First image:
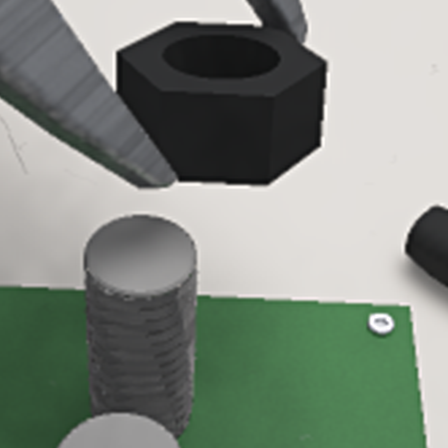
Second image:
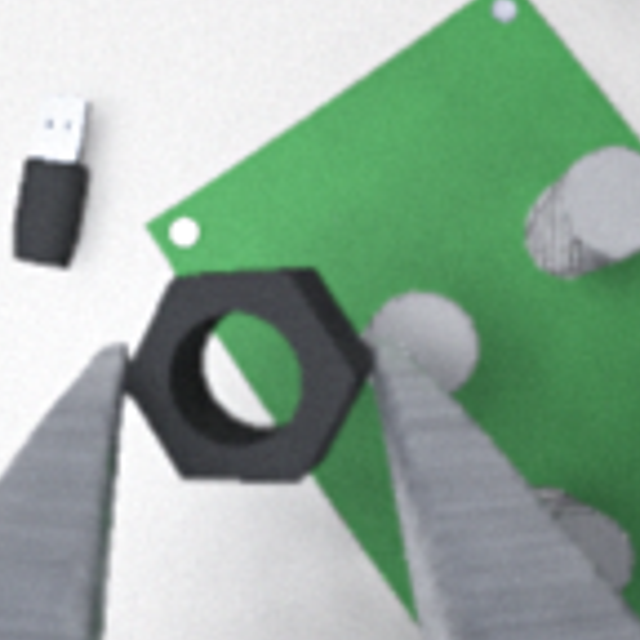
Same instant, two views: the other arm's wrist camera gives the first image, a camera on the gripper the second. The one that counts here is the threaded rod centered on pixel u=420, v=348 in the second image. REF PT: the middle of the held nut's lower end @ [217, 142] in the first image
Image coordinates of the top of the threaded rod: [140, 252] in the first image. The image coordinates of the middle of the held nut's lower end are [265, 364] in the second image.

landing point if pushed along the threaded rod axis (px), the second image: [268, 364]
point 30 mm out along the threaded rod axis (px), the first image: [139, 80]
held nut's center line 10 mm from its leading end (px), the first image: [220, 79]
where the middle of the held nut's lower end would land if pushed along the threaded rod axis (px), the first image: [216, 167]
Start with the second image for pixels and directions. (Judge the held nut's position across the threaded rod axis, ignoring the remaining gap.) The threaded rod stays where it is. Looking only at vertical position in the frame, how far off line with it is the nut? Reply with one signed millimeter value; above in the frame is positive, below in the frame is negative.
-1.6 mm
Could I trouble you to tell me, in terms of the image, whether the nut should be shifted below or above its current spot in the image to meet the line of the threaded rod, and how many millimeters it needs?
Above, 1.6 mm
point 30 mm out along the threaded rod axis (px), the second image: [438, 343]
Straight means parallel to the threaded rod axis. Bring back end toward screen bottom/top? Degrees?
Toward screen top, 8°
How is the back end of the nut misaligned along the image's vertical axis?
Tilted down
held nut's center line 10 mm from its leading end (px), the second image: [242, 376]
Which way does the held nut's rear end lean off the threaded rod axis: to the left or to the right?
left
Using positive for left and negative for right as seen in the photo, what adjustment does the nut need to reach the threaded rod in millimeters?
-20.4 mm
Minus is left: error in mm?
-20.4 mm
